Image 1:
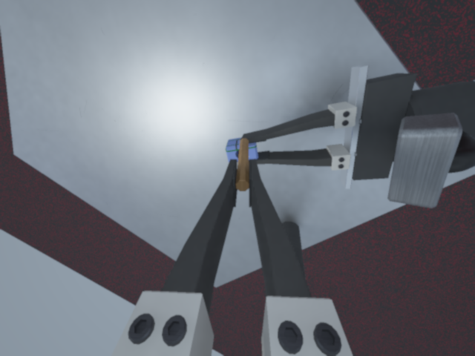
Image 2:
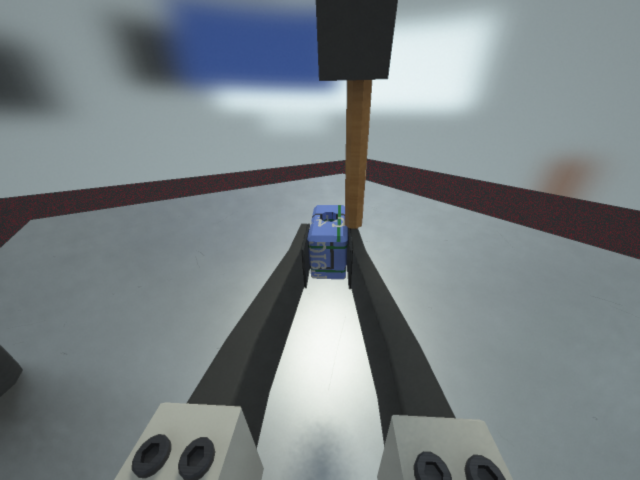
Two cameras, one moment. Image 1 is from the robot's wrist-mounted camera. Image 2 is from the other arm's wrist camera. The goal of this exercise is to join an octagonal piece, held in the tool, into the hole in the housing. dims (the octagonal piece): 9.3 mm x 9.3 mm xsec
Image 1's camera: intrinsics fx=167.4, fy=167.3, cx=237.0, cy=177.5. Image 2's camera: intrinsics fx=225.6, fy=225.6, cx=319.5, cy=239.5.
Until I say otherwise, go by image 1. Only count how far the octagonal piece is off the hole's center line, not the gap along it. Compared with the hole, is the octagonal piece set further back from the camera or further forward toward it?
Further forward
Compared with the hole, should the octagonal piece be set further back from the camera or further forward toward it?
Further back
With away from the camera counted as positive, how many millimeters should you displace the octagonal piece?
15.4 mm
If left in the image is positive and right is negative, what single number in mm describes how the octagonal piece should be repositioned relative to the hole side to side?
+4.1 mm
